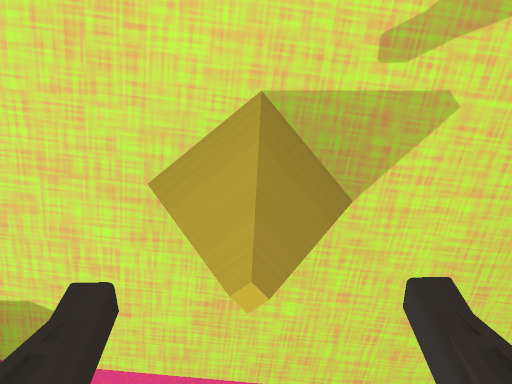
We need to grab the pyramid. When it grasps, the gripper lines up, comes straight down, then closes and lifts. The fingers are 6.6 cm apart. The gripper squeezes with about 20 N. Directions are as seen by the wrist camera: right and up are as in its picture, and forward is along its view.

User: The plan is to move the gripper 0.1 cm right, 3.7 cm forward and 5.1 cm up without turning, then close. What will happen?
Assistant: The fingers miss it, and close on air.

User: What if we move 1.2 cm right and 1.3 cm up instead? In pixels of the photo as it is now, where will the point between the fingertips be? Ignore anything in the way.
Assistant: [310, 237]

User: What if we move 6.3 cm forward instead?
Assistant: [258, 256]

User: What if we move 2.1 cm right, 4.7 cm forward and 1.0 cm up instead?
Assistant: [321, 234]

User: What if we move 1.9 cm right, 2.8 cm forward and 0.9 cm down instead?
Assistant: [324, 305]
